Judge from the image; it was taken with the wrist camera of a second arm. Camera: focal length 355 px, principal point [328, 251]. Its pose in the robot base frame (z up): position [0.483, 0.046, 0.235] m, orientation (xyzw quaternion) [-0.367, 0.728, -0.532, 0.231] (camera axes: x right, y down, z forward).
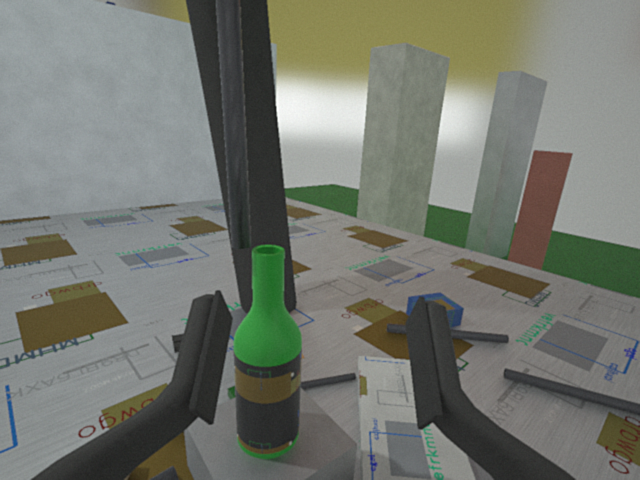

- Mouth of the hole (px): [268, 250]
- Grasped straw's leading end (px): [241, 246]
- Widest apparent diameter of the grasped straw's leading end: 19 px
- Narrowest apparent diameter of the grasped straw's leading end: 6 px
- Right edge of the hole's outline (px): [280, 250]
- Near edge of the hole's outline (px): [268, 254]
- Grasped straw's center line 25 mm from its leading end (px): [238, 200]
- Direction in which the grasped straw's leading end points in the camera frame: [-0.03, 0.95, 0.32]
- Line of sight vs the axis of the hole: 70.7 degrees
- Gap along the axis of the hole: 1.7 mm
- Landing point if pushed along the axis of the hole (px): [241, 248]
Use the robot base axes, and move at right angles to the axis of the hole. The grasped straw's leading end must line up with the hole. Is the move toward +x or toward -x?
-x
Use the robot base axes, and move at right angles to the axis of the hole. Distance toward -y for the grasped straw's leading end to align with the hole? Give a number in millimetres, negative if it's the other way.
11.6
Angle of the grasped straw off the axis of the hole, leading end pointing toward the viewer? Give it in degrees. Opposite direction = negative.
0.6
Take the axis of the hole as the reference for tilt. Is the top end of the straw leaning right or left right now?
Left
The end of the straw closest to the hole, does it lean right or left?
It leans right.
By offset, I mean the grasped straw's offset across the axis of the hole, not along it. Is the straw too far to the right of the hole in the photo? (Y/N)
N
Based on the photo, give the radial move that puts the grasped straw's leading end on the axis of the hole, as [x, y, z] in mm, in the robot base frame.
[-8.9, -11.6, 0.0]
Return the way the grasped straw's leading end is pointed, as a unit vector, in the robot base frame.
[-0.02, -0.02, -1.00]
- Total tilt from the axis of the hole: 1.6 degrees
